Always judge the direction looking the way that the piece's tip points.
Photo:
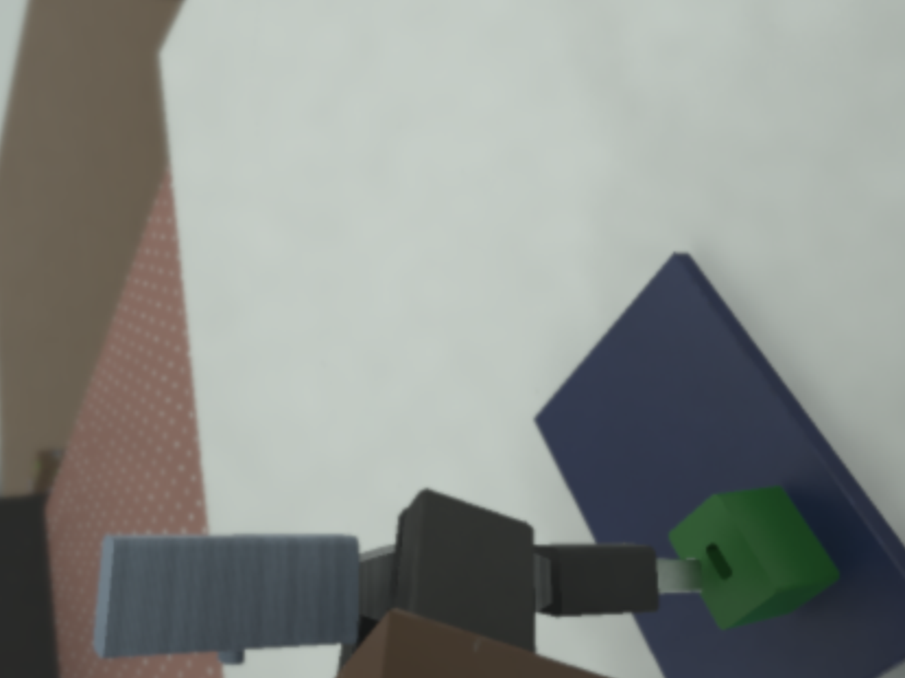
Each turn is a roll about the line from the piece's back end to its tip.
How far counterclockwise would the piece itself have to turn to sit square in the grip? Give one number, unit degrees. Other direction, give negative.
31
